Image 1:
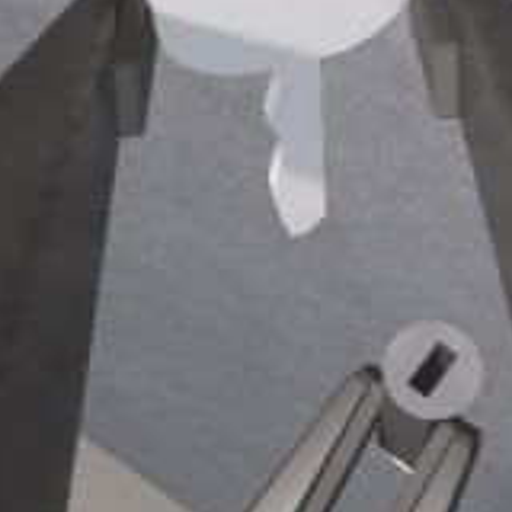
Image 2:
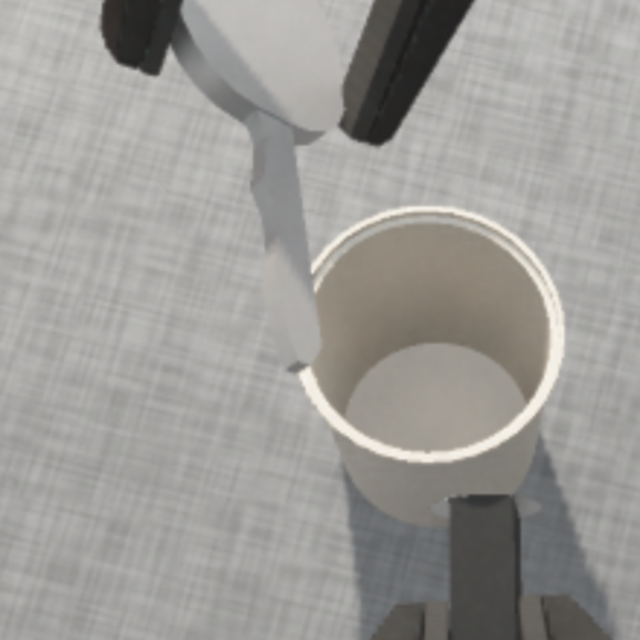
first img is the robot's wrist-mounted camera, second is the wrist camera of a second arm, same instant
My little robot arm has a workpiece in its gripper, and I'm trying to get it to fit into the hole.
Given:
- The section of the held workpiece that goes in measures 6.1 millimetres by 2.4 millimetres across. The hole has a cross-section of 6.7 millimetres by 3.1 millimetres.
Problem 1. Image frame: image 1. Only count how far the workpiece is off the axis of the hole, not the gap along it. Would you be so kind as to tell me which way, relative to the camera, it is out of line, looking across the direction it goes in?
Away from the camera

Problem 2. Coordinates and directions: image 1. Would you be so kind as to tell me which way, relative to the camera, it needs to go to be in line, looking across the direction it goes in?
Toward the camera

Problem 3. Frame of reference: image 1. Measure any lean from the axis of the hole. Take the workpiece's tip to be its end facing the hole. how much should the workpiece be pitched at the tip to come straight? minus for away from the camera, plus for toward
-12.7°

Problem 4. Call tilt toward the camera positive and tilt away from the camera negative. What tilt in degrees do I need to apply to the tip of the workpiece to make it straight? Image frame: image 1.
-12.7°

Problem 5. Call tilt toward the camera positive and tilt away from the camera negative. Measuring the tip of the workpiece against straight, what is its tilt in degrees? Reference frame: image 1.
+12.7°

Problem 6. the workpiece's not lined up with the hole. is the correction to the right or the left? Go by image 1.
to the right

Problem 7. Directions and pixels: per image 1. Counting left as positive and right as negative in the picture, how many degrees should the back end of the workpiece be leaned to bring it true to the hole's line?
-2.3°

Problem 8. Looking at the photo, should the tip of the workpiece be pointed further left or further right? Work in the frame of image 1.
It should be pointed further left.

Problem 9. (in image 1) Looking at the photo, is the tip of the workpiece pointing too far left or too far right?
It's pointing too far right.

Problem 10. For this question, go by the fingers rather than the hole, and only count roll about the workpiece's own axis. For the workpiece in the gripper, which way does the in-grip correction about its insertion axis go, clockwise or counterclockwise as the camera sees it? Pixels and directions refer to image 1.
clockwise

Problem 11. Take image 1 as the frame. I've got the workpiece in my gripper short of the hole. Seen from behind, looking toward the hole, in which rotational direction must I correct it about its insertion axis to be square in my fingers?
Clockwise

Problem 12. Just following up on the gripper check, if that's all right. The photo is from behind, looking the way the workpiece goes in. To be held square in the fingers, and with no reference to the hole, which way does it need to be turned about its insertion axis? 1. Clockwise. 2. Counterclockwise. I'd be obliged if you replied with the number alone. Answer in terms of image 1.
1

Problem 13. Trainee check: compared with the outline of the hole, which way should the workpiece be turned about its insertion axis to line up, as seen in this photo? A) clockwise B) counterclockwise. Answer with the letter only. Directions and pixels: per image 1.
B

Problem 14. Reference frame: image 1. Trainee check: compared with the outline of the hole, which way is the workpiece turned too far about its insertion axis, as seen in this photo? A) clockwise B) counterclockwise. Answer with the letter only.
A
